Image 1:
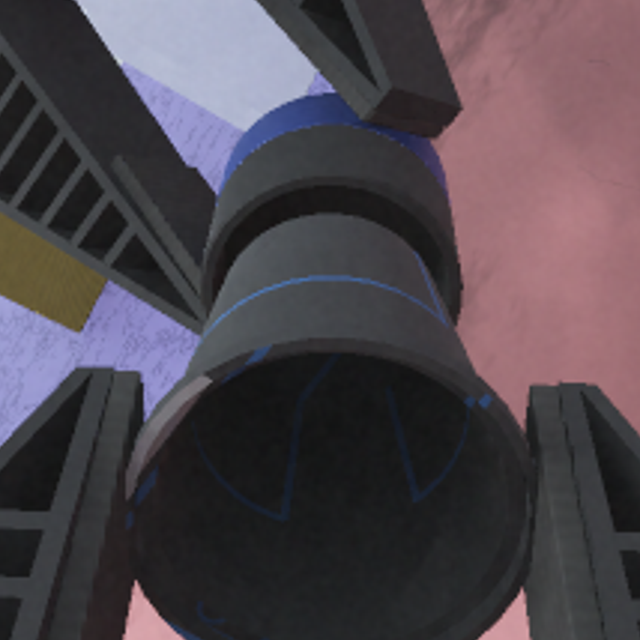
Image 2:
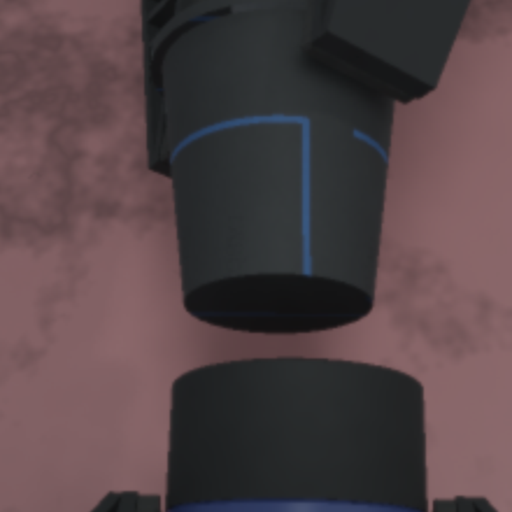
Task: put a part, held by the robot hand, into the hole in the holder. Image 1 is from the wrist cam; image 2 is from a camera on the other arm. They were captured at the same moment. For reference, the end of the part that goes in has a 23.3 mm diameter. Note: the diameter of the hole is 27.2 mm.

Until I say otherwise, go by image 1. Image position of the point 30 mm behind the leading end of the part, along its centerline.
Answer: (330, 489)
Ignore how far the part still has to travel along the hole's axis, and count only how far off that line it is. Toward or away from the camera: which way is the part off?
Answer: Toward the camera
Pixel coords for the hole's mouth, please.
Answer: (330, 294)
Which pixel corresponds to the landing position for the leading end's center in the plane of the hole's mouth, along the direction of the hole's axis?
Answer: (330, 270)
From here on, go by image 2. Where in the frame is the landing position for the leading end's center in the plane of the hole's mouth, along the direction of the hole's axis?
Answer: (277, 384)
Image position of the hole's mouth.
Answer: (297, 387)
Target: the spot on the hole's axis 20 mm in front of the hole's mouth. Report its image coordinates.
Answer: (298, 232)
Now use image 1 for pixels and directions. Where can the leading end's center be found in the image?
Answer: (328, 312)
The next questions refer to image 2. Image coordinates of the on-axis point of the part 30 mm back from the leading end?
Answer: (279, 92)
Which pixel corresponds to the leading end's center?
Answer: (278, 306)
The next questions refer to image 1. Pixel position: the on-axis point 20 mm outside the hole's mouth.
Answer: (327, 390)
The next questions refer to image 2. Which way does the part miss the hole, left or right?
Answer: left
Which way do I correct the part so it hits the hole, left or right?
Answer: right
